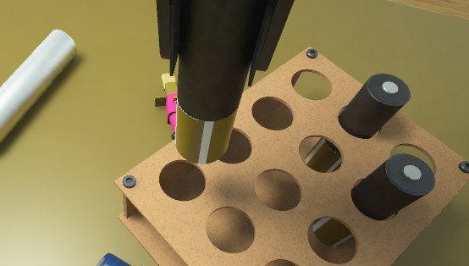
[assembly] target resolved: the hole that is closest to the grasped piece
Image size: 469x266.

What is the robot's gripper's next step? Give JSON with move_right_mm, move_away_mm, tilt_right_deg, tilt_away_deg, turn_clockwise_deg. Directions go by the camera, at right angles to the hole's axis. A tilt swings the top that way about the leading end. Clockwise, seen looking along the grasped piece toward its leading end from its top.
{"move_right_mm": -3.6, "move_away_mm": 2.1, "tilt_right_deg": 4, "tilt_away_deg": 2, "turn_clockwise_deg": 0}

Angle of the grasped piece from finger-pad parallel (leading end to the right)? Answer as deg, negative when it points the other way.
0
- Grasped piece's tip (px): (201, 142)
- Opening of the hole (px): (182, 179)
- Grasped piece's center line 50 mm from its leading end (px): (217, 38)
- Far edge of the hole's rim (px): (188, 160)
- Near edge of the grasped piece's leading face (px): (195, 164)
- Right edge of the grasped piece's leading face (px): (227, 147)
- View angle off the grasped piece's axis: 35°
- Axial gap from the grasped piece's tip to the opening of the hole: 37.0 mm
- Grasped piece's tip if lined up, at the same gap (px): (193, 135)
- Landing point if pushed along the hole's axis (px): (188, 185)
